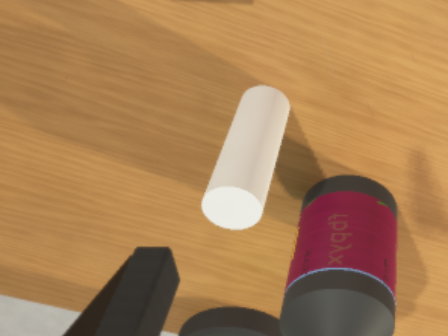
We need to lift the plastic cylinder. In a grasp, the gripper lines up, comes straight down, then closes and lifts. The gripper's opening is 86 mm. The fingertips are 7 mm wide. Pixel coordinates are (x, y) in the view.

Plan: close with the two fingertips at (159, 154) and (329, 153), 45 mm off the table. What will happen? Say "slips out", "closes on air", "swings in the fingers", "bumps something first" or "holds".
holds
